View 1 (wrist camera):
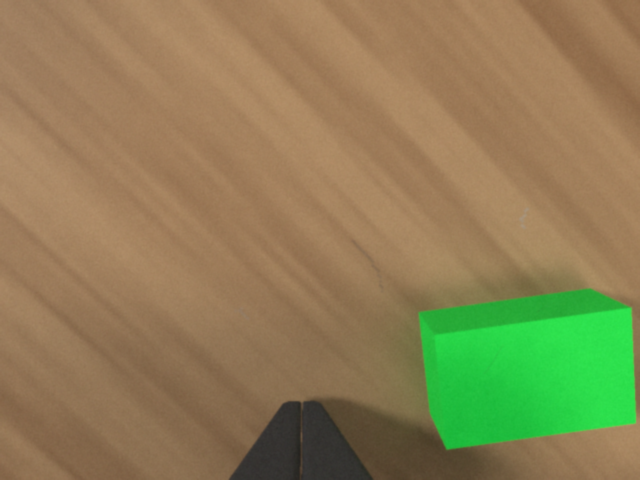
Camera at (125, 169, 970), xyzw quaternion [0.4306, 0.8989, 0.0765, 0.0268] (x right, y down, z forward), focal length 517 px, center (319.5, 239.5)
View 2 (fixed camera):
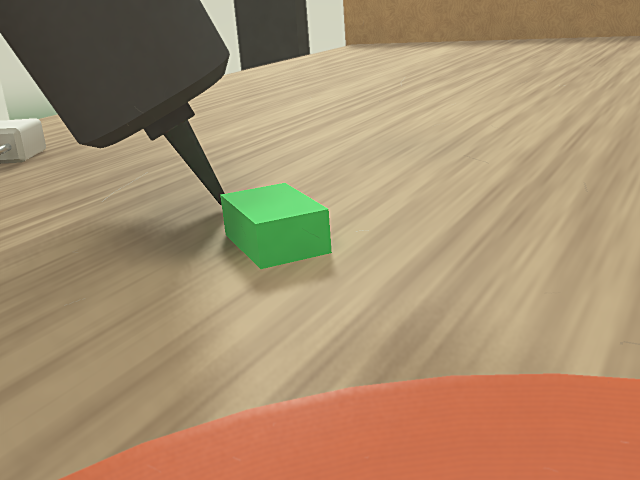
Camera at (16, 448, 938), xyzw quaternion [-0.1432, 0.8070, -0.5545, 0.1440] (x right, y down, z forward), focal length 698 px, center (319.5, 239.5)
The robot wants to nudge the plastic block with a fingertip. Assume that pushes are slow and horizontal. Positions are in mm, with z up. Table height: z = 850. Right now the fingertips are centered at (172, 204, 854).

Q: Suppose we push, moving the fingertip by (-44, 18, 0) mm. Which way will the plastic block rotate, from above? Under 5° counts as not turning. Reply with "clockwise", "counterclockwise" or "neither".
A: clockwise

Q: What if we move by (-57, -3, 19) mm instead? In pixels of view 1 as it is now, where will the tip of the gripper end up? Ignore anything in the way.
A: (477, 222)
